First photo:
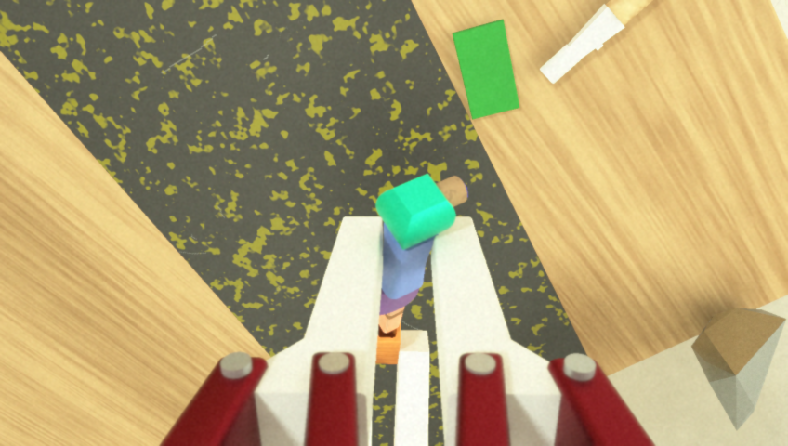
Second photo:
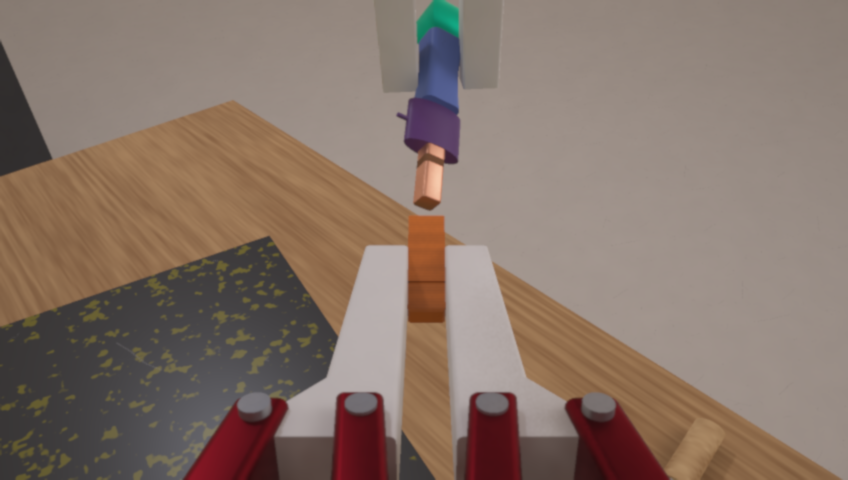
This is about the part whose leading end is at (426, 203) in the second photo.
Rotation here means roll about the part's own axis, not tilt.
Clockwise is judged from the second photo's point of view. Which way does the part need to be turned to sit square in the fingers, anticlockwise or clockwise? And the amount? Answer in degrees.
32° anticlockwise
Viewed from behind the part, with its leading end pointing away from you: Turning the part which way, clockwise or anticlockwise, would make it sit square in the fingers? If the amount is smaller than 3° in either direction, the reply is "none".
Clockwise
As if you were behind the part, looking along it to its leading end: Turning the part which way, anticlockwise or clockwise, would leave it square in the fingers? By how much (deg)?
32° clockwise
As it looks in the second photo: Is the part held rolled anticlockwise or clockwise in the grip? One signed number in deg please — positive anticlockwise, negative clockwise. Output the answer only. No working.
-32
